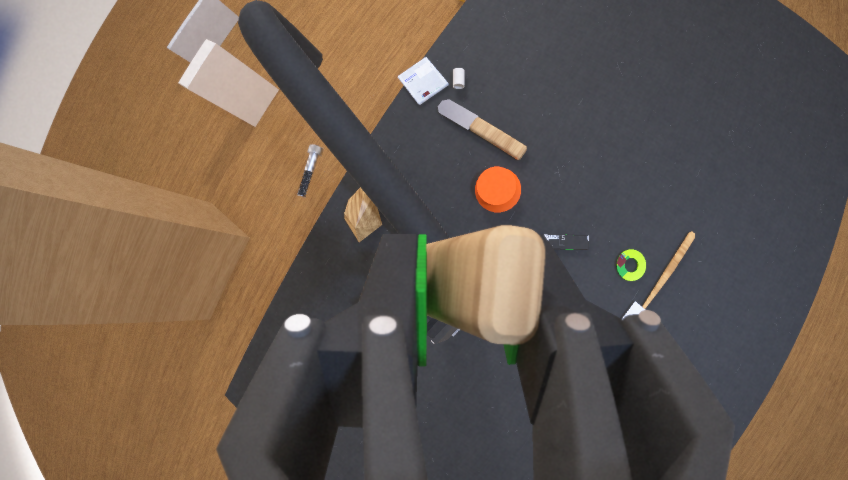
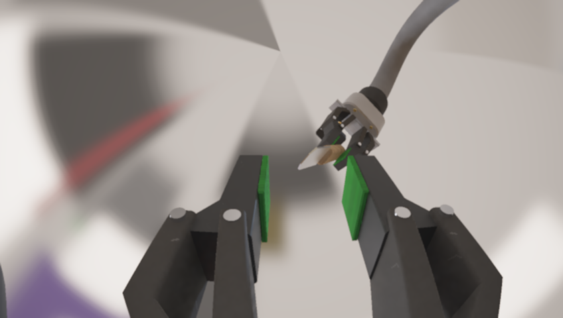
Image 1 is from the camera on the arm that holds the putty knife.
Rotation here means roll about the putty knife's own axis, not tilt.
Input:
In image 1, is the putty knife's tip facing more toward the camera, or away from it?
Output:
Away

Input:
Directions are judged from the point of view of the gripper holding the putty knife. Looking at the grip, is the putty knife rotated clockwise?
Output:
Yes

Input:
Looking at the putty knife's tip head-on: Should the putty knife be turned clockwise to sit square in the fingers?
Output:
Yes

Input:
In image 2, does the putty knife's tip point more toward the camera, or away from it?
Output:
Toward
